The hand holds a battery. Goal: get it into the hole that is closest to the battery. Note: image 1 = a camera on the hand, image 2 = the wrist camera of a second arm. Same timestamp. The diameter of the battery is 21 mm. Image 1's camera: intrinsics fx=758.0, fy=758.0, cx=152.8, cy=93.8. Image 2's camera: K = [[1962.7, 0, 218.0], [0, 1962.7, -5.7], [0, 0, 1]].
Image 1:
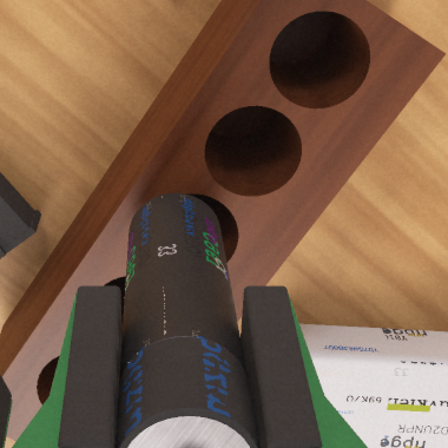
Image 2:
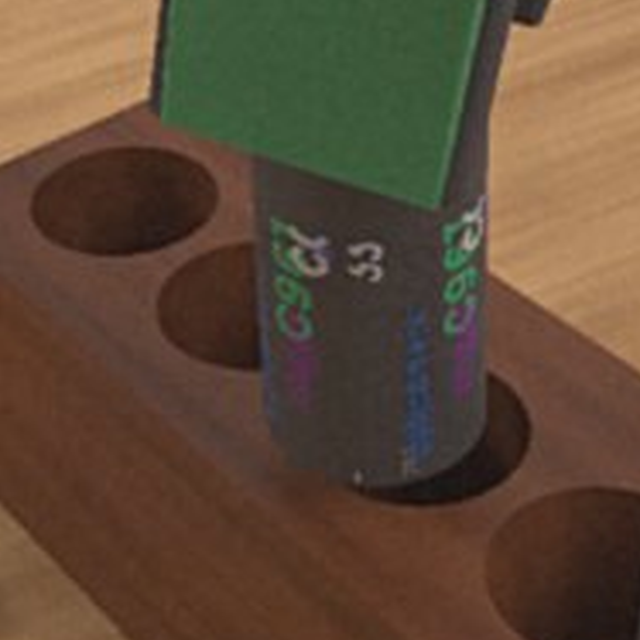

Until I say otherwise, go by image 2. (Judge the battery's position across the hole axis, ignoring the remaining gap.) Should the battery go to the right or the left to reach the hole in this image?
The right
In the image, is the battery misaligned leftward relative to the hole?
Yes
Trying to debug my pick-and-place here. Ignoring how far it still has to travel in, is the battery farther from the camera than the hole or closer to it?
Closer
